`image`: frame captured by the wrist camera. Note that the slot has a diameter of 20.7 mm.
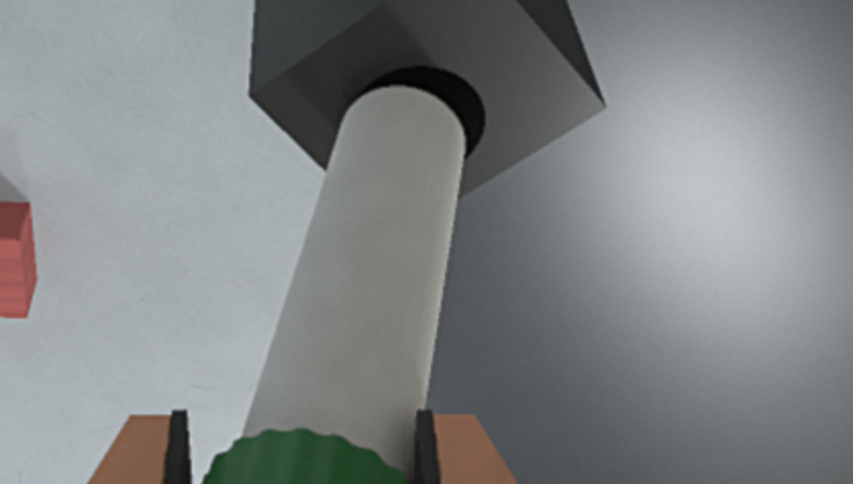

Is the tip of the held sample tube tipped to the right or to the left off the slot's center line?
Right

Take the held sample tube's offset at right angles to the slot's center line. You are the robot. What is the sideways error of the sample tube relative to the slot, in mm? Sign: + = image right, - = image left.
-2.4 mm

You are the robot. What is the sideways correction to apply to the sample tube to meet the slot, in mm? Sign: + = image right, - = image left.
+2.4 mm

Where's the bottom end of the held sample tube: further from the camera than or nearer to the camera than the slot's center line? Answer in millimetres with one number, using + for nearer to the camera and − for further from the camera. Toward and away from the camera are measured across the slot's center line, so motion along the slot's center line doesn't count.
0.7

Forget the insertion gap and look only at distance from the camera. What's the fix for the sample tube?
Move it away from the camera.

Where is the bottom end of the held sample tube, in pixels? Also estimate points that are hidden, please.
(402, 137)

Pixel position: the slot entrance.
(417, 122)

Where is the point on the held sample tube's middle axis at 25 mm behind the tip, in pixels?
(378, 240)

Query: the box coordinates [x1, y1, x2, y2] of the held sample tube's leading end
[347, 89, 458, 183]

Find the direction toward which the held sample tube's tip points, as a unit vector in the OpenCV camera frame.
[0.20, -0.47, 0.86]

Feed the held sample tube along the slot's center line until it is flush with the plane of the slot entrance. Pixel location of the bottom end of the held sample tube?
(401, 121)

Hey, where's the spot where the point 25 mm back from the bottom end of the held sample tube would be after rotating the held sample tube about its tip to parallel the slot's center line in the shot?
(416, 251)

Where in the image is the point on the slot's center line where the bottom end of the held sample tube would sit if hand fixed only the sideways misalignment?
(419, 138)

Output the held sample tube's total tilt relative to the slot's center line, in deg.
12
